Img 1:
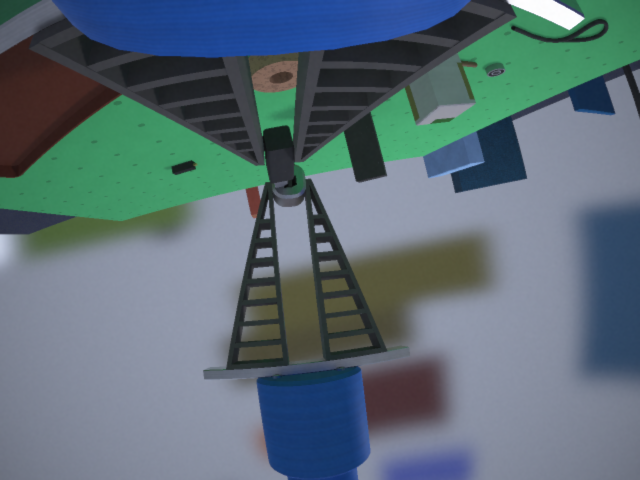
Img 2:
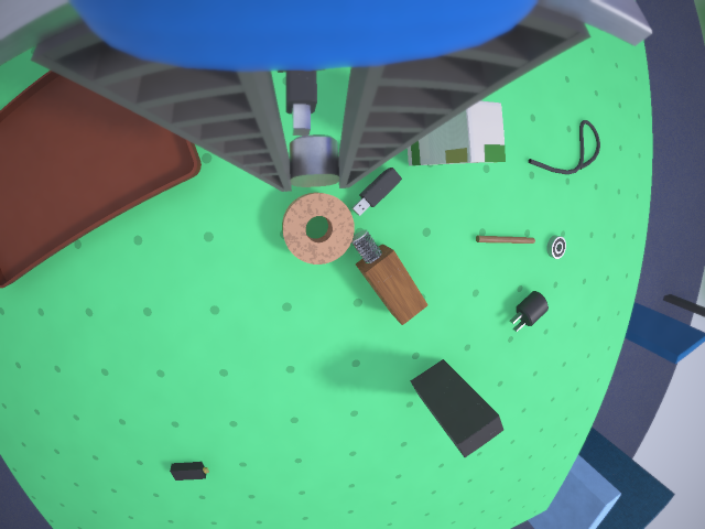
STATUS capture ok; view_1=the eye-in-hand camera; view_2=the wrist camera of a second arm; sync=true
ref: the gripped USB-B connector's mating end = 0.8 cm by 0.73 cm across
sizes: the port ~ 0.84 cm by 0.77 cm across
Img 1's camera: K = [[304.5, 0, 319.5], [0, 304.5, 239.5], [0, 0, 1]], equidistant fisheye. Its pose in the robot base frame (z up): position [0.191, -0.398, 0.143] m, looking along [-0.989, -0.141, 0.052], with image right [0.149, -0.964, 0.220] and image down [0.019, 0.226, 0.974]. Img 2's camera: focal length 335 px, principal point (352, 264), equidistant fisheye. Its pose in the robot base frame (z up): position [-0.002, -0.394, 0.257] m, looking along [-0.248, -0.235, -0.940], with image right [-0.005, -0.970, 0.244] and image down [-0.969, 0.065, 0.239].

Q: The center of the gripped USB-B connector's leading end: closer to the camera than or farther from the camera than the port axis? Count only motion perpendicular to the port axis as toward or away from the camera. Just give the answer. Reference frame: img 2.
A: Closer

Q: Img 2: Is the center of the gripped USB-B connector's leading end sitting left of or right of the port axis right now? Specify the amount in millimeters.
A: 5.6 mm left

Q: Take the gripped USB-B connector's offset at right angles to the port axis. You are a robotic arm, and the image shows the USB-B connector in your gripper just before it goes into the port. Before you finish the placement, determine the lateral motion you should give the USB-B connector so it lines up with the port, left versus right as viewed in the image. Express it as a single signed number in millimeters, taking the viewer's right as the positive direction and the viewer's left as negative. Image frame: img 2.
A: +5.6 mm

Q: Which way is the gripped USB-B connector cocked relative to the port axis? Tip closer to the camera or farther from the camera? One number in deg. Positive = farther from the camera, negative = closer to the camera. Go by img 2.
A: -2
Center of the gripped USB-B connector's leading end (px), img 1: (280, 180)
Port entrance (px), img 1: (289, 180)
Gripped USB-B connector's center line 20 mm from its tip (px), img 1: (279, 164)
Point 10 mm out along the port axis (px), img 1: (289, 173)
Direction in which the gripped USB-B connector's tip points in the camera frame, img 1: [-0.10, 0.24, 0.97]
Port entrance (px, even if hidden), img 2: (315, 142)
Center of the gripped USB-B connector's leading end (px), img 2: (301, 132)
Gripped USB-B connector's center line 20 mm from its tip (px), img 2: (300, 92)
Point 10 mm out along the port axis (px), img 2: (314, 120)
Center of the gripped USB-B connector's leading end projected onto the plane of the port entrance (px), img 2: (301, 141)
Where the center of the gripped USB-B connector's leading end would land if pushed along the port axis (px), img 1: (280, 183)
